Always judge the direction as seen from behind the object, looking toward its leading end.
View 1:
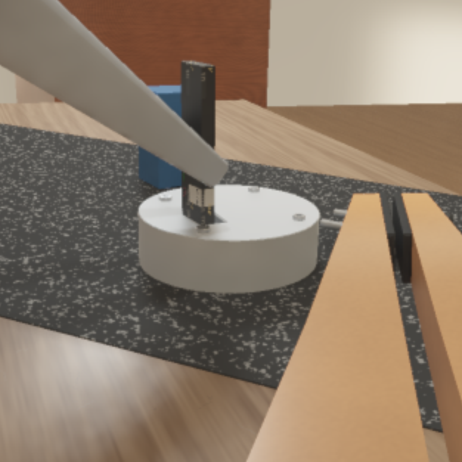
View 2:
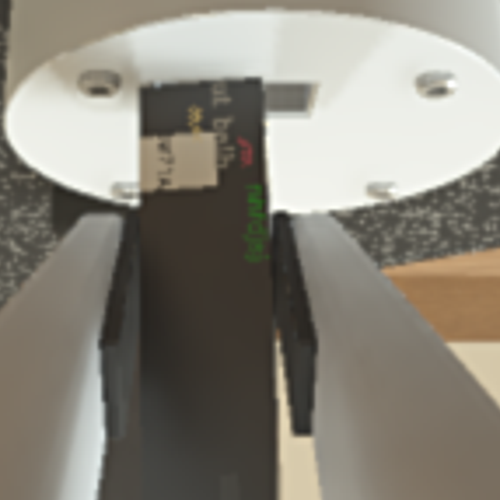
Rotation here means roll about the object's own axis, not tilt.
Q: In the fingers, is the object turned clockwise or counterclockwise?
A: Counterclockwise
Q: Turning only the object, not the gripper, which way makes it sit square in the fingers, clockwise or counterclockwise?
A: Clockwise
